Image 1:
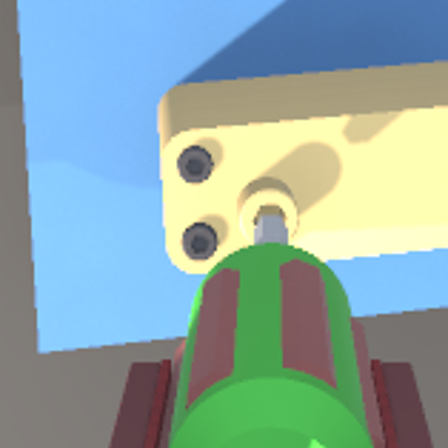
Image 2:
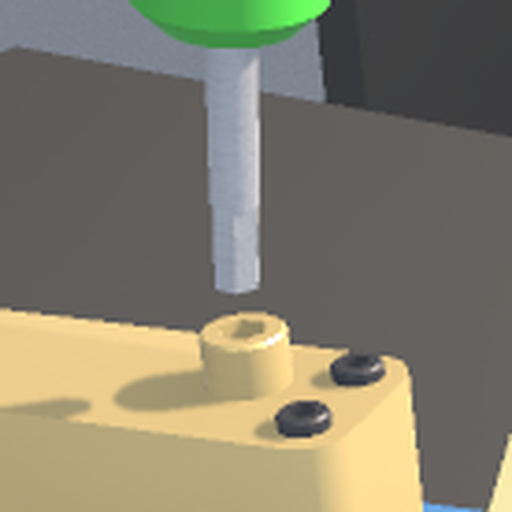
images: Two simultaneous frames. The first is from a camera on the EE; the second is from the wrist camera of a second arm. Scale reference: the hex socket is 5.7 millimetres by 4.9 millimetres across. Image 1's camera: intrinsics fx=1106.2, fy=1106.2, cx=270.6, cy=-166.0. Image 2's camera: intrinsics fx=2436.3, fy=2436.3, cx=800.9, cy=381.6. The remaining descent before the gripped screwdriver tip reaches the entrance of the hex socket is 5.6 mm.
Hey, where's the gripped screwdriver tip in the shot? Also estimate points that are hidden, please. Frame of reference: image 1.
[271, 228]
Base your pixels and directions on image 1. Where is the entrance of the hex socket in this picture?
[270, 219]
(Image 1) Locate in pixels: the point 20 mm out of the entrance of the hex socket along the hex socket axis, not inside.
[286, 268]
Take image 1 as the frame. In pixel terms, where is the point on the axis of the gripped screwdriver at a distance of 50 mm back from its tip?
[271, 392]
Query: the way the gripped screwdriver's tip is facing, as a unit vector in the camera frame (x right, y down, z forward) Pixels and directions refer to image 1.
[0.00, 0.00, 1.00]
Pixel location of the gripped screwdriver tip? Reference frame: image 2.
[237, 285]
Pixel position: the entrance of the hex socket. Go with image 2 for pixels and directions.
[242, 329]
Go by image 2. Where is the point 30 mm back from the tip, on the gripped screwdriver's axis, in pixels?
[230, 24]
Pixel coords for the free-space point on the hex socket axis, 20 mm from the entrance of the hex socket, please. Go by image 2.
[219, 159]
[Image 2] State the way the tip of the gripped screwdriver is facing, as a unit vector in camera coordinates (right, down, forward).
[-0.09, 0.88, 0.47]
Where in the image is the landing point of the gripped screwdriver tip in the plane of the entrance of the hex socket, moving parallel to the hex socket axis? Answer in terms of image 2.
[243, 332]
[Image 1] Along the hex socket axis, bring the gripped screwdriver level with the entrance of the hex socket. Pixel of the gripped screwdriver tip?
[267, 216]
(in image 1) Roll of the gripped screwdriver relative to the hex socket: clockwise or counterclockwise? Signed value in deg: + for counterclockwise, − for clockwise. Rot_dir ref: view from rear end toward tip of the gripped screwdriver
-4
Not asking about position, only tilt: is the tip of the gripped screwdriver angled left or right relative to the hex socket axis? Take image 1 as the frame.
right
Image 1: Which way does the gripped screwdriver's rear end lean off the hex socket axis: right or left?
left
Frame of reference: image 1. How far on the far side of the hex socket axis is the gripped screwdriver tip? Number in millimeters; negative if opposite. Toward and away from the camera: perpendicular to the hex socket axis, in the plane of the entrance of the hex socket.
-0.6
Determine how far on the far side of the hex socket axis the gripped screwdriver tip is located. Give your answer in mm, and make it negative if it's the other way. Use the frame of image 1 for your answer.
-0.6
